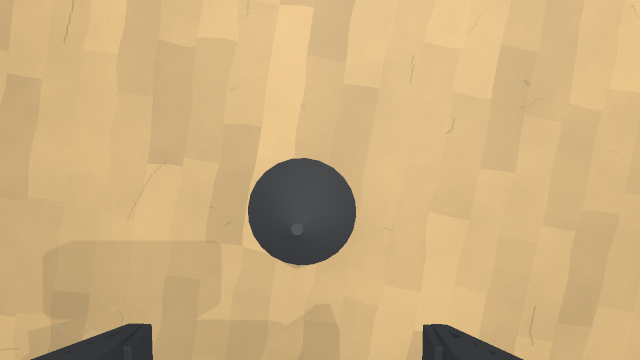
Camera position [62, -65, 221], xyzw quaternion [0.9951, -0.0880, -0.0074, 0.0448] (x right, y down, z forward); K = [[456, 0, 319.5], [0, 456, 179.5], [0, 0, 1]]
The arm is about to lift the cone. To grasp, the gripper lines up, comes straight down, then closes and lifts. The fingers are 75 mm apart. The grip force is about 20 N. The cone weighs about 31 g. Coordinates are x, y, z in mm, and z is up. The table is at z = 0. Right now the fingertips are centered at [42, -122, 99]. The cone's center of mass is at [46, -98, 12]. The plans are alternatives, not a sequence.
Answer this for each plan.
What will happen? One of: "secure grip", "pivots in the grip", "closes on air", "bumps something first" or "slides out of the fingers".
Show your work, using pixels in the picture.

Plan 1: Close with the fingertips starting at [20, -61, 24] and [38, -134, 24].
Open fingertips: [226, 148] and [297, 302]
Their height above the table: 24 mm
Way in: clear.
The fingers overlap it by 10 mm from their tips.
They meet a corner or a slope.
That's too steep for friction to hold.
Answer: slides out of the fingers

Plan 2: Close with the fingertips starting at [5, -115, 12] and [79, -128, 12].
Open fingertips: [222, 266] and [381, 266]
Their height above the table: 12 mm
Way in: clear.
The fingers overlap it by 8 mm from their tips.
They meet a corner or a slope.
That's too steep for friction to hold.
Answer: slides out of the fingers
